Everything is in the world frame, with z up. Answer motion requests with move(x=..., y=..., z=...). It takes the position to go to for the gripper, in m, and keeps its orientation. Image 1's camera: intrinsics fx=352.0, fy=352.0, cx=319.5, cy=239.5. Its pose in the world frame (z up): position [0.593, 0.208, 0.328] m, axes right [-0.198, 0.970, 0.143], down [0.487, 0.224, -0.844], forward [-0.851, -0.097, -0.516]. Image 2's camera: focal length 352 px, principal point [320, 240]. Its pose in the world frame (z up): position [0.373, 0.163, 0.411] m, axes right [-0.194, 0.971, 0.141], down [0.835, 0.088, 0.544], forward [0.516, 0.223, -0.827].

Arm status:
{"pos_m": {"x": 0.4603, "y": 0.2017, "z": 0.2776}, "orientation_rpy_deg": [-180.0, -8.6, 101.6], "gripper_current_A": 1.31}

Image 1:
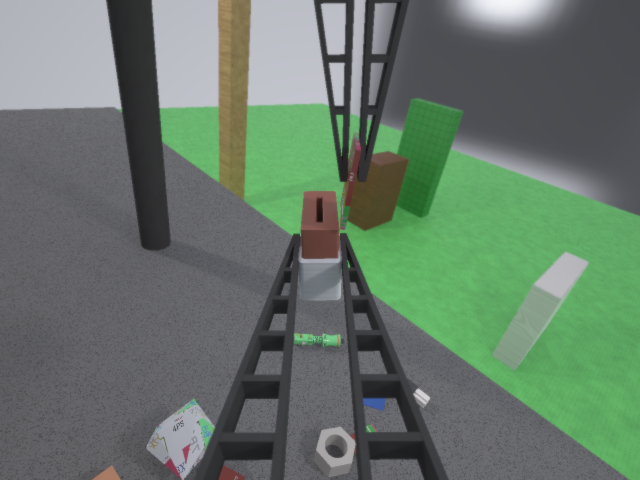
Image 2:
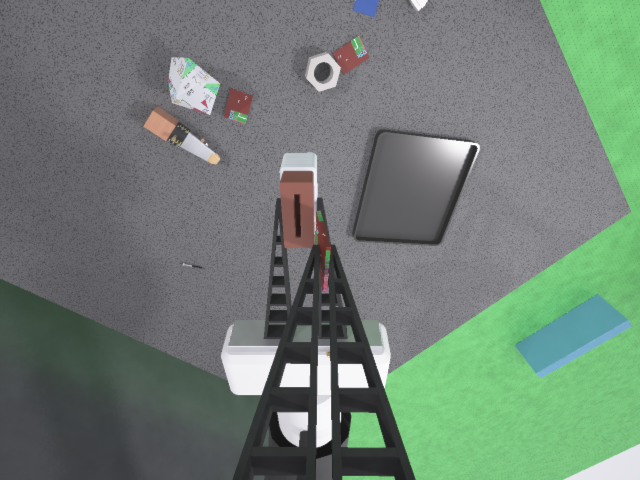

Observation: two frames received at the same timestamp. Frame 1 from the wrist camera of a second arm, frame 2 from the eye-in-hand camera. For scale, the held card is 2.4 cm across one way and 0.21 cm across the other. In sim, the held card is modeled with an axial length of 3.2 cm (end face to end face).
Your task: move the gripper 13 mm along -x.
move(x=0.4473, y=0.2017, z=0.2776)
